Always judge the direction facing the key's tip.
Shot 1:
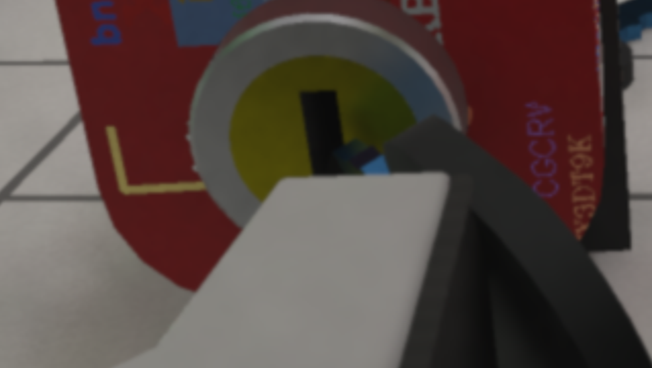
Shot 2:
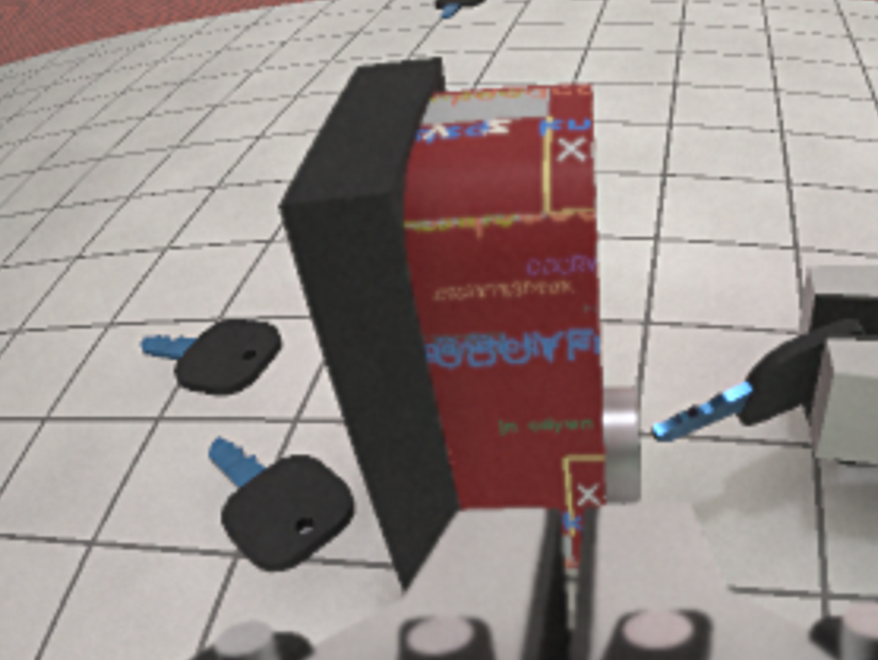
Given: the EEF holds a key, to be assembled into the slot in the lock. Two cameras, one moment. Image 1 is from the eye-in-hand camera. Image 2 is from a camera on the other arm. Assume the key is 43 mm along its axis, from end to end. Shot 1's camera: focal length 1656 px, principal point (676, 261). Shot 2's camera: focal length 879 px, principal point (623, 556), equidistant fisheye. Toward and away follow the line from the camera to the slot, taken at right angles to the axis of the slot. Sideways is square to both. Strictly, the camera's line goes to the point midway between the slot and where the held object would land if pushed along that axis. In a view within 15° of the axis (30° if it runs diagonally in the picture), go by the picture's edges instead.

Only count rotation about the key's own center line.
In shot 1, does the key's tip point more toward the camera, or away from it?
Away
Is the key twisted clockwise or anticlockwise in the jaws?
Clockwise
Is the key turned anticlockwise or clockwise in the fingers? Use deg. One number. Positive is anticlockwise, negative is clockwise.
-19
